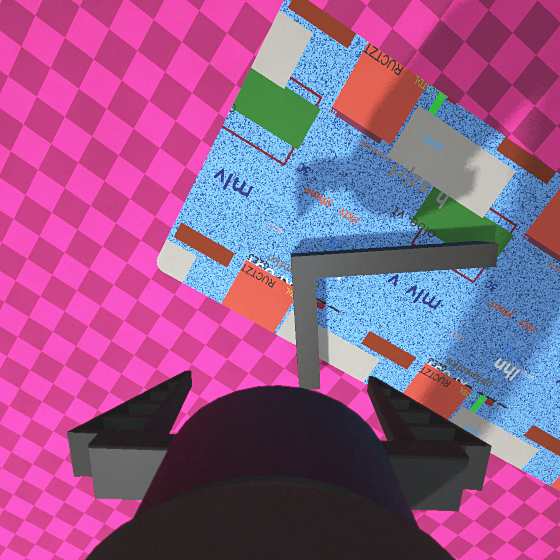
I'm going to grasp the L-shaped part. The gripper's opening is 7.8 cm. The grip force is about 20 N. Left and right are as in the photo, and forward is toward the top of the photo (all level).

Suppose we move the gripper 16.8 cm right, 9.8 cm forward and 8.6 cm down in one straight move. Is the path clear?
Yes.

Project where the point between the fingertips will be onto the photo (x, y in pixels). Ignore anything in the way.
(534, 176)

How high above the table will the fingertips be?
4.2 cm
